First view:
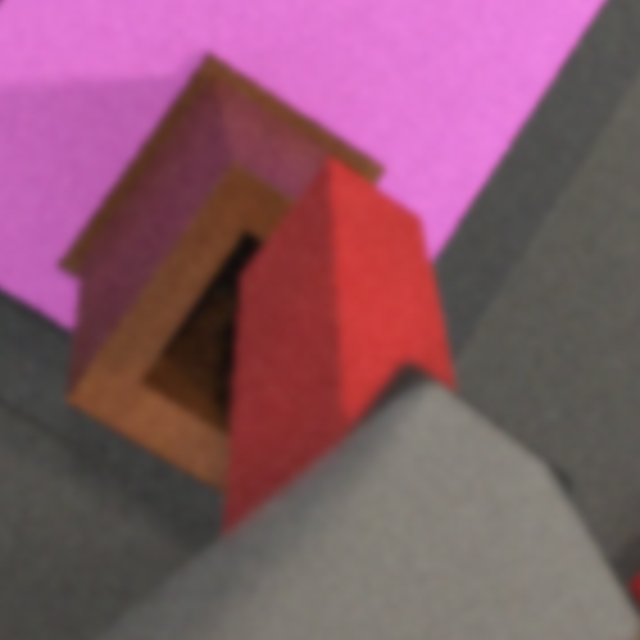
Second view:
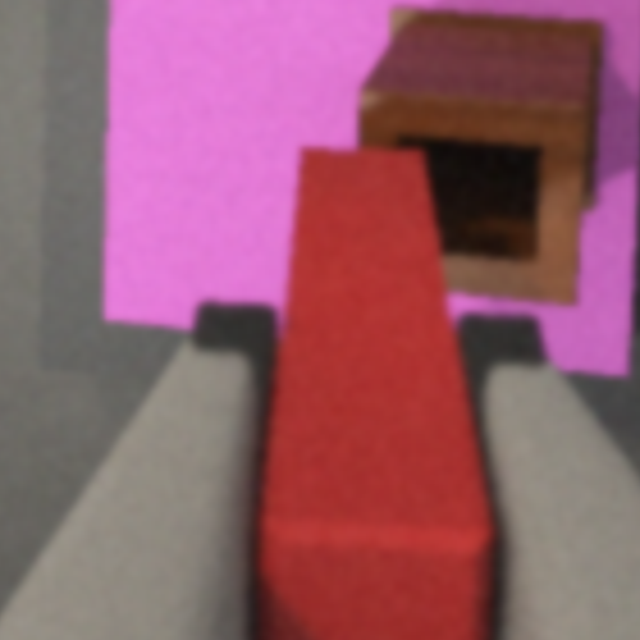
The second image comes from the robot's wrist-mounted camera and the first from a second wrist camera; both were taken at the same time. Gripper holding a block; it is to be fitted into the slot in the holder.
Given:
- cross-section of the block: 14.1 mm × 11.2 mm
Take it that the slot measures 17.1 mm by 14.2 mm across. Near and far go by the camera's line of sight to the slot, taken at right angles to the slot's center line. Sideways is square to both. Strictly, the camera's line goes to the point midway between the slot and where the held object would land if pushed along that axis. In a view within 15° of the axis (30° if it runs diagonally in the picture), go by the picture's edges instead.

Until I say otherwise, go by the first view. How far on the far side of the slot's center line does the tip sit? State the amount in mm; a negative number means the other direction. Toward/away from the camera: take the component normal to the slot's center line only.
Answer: -7
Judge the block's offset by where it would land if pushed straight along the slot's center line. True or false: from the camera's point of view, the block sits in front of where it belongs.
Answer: True
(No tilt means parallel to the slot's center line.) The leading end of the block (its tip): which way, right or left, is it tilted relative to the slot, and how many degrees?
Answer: Right, 7.2°
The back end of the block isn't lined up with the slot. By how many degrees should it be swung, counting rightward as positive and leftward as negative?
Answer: +7.2°
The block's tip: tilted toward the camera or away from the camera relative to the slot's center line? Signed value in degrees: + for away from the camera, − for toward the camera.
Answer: -5.6
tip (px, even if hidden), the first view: (332, 241)
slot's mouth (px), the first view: (252, 341)
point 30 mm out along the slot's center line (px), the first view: (279, 475)
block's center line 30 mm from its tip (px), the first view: (341, 402)
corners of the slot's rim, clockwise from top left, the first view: (244, 228), (361, 302), (260, 455), (138, 383)
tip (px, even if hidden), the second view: (358, 193)
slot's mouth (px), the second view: (466, 198)
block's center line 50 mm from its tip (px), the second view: (364, 368)
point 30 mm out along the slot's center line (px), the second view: (442, 286)
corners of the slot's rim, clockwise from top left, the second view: (396, 133), (543, 145), (537, 264), (392, 250)
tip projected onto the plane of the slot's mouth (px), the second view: (362, 186)
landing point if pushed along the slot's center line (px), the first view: (329, 233)
